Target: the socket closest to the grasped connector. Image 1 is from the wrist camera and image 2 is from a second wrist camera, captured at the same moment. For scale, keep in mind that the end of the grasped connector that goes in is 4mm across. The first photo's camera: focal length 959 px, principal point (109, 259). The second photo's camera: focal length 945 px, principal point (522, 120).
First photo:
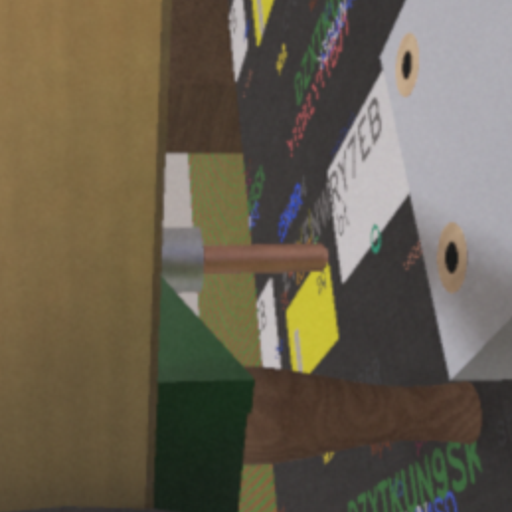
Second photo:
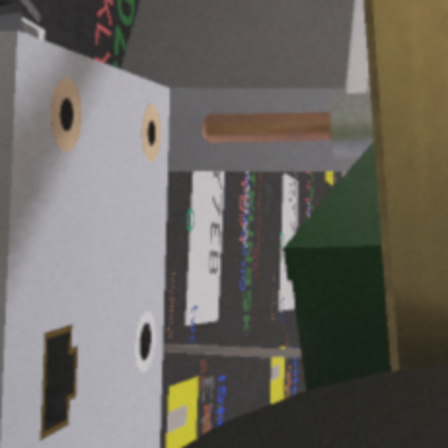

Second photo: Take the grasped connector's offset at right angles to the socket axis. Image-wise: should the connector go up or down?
Up
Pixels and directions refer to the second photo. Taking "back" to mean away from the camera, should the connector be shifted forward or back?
back
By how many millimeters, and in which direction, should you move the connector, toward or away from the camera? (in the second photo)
1 mm away from the camera
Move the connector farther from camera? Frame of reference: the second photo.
Yes
